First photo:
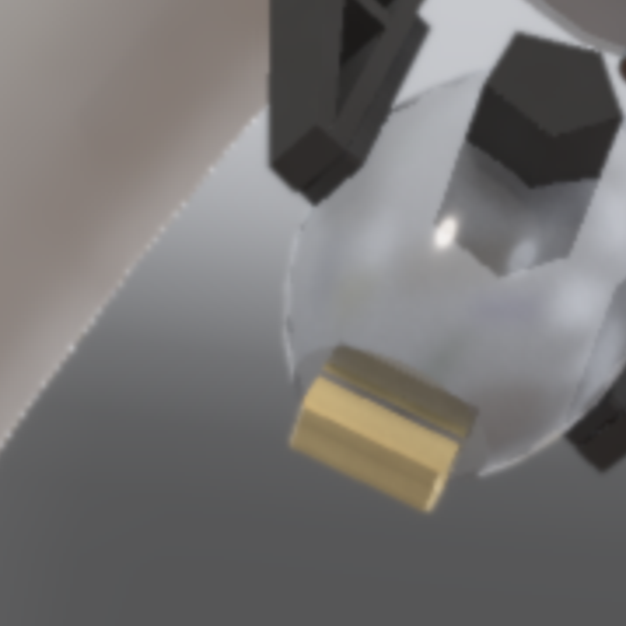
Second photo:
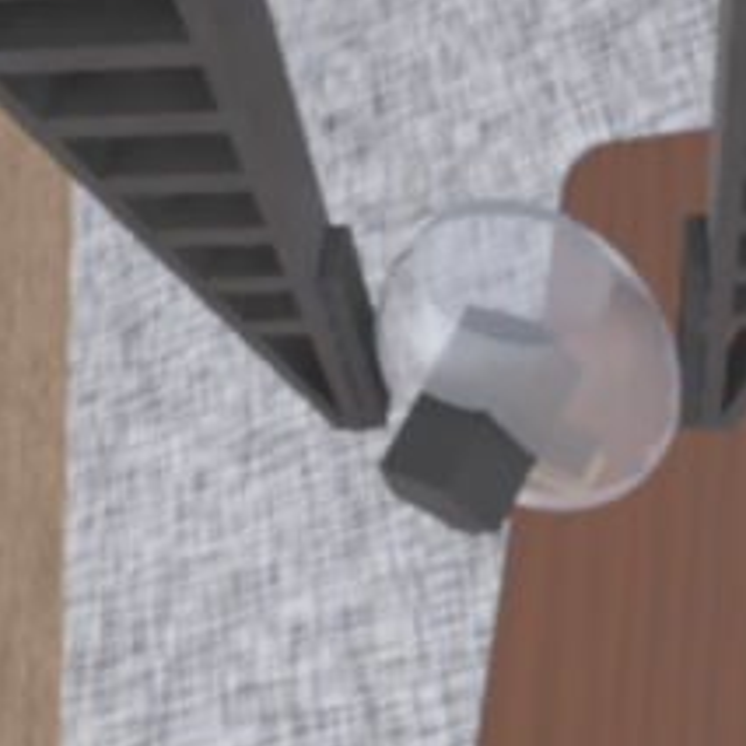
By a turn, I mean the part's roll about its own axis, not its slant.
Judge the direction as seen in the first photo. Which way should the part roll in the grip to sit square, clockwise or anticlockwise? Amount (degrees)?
clockwise, 25°
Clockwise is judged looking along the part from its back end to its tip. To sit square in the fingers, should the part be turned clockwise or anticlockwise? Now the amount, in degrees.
anticlockwise, 25°
